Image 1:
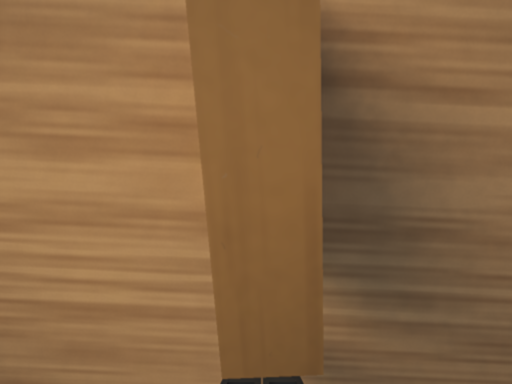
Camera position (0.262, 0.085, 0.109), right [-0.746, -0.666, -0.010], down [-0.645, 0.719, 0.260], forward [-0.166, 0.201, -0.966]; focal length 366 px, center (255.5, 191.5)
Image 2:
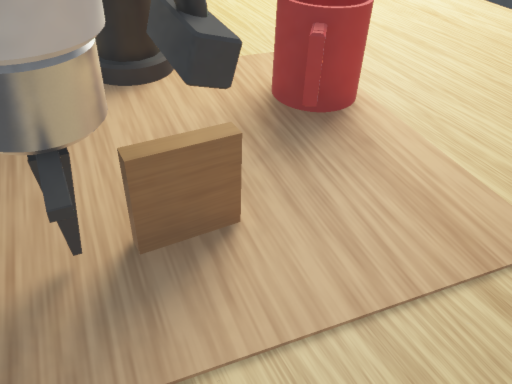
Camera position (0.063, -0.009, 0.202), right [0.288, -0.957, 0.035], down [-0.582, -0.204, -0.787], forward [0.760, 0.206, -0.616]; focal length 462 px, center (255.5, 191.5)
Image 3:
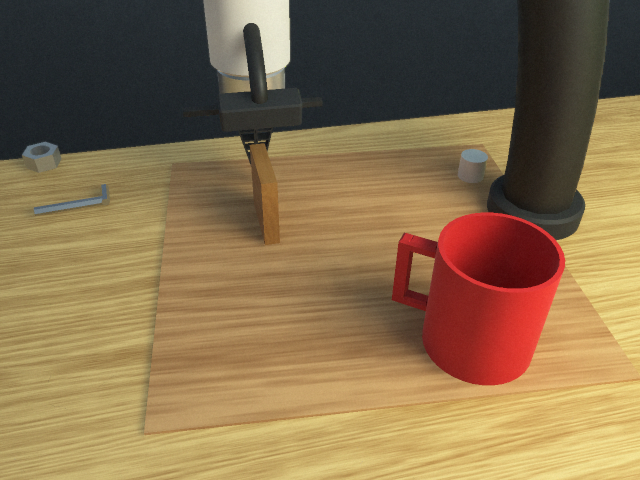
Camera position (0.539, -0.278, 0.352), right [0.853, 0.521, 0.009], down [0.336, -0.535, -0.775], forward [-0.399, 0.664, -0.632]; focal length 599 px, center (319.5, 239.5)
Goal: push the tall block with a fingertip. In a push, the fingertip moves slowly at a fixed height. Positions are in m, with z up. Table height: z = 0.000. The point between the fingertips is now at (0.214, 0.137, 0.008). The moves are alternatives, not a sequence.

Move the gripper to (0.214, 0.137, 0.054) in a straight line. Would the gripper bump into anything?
No

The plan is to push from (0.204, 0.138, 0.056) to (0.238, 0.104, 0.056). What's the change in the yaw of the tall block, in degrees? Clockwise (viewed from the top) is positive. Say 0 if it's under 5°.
0

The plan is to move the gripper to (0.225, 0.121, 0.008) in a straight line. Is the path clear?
Yes

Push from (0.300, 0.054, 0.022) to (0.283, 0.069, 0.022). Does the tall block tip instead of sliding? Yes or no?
No

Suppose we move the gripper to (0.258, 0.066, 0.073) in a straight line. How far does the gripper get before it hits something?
About 0.036 m

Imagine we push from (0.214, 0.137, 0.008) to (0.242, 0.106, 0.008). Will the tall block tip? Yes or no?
No

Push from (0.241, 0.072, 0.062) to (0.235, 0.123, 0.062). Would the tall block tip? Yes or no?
Yes
